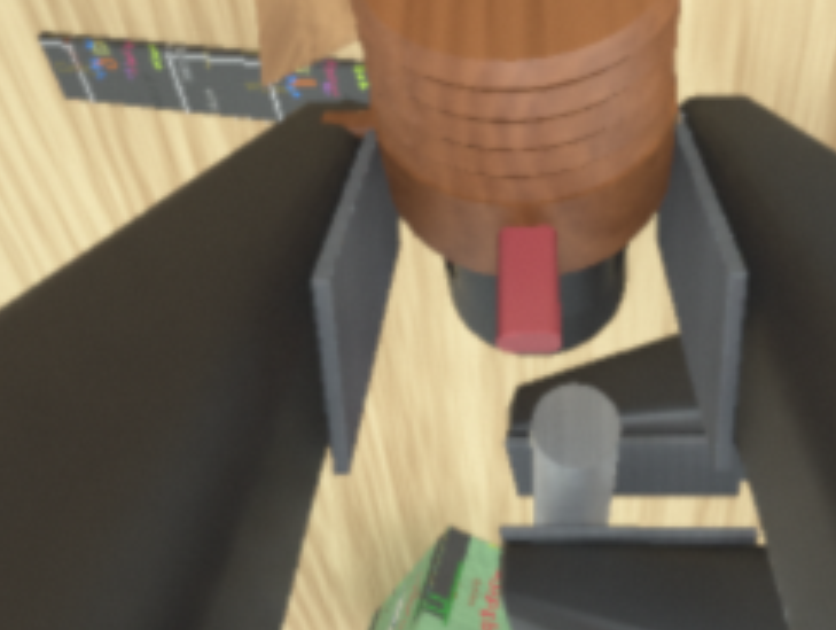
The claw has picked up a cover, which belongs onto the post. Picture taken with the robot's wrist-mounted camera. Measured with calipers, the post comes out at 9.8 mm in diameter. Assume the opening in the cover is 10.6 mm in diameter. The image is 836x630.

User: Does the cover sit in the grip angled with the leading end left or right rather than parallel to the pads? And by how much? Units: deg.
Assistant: Right, 2°
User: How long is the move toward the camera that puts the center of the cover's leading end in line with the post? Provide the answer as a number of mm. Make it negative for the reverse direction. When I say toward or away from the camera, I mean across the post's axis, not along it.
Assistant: 7.3
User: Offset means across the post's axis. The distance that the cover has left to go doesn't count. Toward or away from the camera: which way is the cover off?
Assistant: Away from the camera
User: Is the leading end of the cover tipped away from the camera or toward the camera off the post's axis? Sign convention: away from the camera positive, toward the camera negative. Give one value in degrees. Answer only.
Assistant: 2
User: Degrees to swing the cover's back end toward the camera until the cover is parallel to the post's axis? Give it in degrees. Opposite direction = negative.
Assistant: -2
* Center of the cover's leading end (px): (537, 276)
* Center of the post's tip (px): (576, 425)
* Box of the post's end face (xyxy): [532, 384, 620, 468]
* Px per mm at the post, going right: 9.0
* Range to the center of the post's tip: 11.2 cm
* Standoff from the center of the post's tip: 17.8 mm
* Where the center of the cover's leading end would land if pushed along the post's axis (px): (537, 364)
